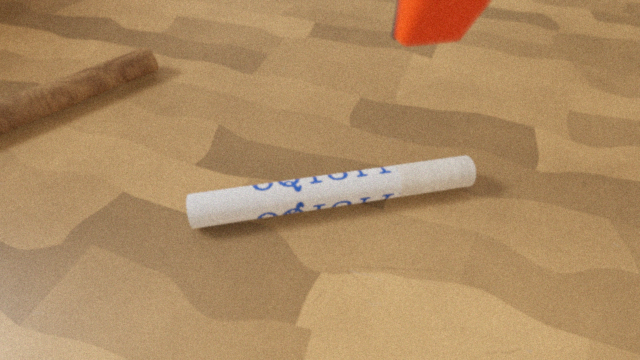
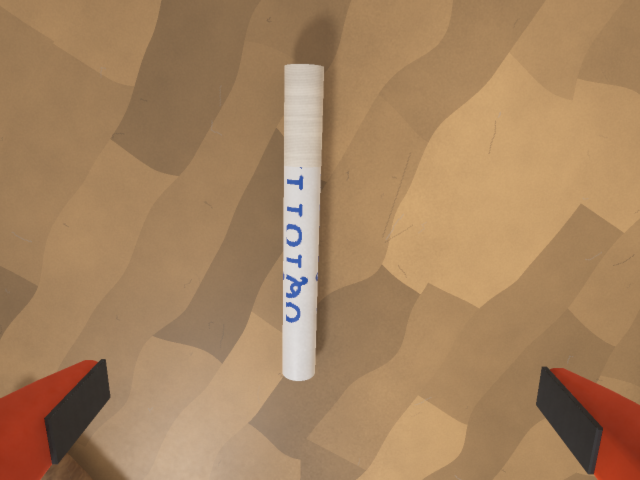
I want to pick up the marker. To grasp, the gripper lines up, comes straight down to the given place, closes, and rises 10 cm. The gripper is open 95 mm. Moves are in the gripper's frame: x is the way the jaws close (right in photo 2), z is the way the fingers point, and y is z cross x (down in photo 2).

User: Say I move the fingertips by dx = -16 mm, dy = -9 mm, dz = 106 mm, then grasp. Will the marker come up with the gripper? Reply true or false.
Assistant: true
